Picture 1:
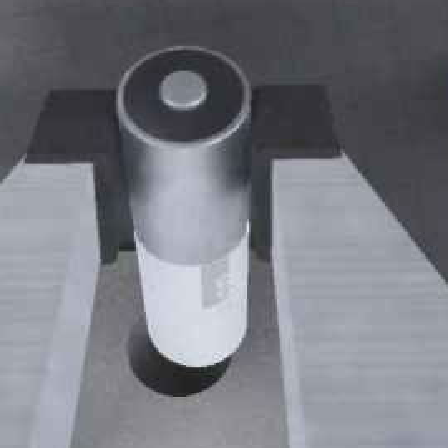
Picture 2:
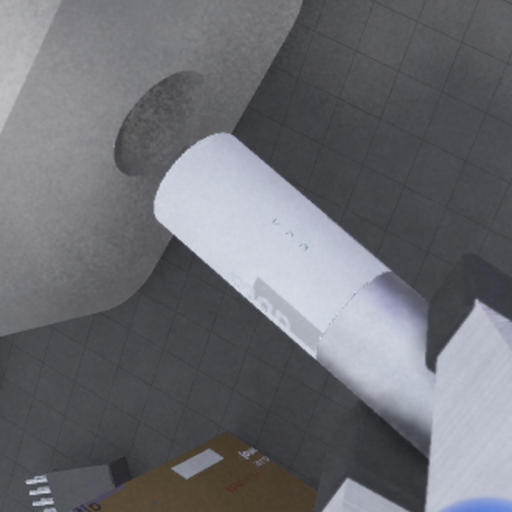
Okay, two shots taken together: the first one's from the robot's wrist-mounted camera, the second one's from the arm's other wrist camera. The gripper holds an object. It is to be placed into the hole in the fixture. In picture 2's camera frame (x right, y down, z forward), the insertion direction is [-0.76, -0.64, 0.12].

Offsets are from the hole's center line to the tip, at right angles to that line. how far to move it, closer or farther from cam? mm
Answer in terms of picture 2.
closer, 2 mm

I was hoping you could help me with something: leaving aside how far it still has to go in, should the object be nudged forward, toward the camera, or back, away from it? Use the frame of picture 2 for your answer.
forward

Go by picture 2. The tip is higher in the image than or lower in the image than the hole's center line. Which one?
lower
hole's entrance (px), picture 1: (179, 346)
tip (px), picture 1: (197, 321)
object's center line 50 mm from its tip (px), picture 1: (187, 160)
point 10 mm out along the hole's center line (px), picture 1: (177, 321)
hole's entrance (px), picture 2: (163, 124)
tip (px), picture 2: (195, 178)
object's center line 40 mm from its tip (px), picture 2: (378, 336)
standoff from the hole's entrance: 9 mm
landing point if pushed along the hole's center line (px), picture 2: (154, 143)
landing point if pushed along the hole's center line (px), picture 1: (198, 345)
